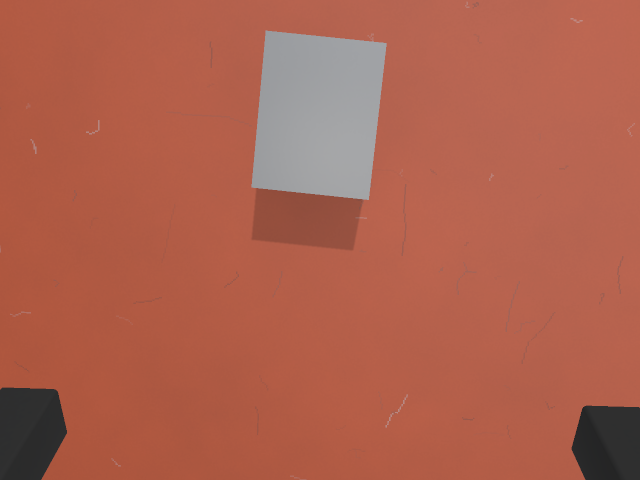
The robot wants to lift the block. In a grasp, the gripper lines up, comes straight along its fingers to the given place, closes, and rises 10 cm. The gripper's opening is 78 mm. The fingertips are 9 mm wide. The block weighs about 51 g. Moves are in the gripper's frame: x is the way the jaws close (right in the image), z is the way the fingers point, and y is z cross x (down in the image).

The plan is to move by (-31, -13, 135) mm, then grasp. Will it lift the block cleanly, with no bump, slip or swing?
No.
